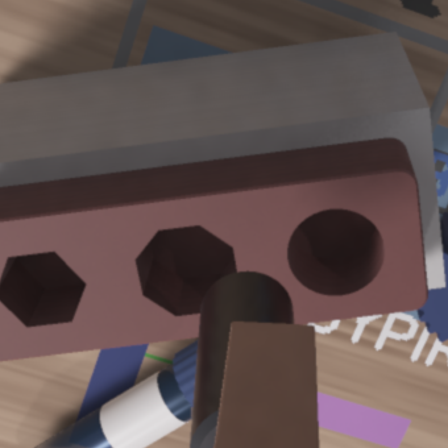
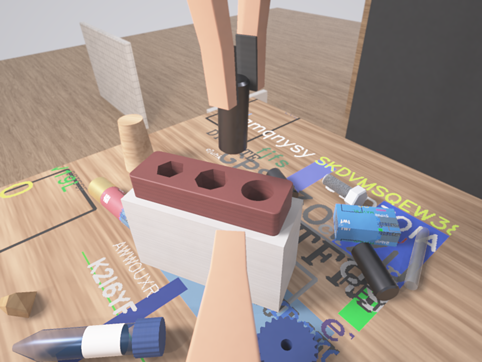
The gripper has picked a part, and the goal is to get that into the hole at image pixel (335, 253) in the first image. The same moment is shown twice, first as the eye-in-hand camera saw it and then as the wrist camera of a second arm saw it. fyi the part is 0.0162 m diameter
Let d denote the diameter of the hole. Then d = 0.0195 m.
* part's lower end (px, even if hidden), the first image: (246, 308)
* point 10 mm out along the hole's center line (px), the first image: (338, 277)
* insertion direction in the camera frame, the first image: [-0.02, -0.35, 0.94]
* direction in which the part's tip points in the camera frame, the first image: [-0.06, -0.33, 0.94]
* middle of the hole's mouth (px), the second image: (257, 190)
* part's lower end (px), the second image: (232, 148)
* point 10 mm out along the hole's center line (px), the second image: (257, 176)
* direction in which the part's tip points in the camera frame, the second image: [-0.02, 0.80, 0.61]
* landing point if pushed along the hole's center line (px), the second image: (234, 180)
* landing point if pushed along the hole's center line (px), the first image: (251, 248)
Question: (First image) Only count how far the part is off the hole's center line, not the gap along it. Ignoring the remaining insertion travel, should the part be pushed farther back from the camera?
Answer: Yes.
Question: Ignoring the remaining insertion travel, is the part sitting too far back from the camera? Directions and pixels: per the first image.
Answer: No.
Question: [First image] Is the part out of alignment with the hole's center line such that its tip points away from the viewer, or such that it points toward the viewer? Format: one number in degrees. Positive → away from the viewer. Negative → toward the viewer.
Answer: 1
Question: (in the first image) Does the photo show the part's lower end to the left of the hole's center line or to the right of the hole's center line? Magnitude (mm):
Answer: left, 16.8 mm
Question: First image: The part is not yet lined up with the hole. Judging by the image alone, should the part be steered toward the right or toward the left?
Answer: Toward the right
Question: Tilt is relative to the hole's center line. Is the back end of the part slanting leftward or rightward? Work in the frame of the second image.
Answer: It slants rightward.
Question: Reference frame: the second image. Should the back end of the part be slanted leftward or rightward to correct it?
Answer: It should be slanted leftward.
